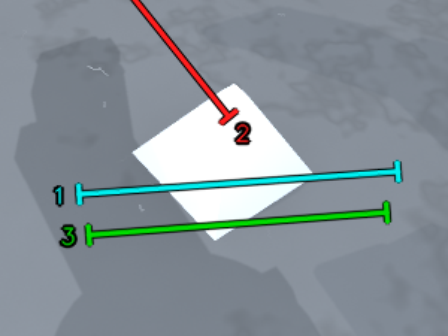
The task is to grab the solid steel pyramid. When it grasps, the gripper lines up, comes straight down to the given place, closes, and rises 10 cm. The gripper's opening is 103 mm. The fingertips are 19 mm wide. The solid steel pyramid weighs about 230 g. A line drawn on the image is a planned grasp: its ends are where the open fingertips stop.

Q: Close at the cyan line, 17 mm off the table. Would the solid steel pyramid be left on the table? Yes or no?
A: Yes
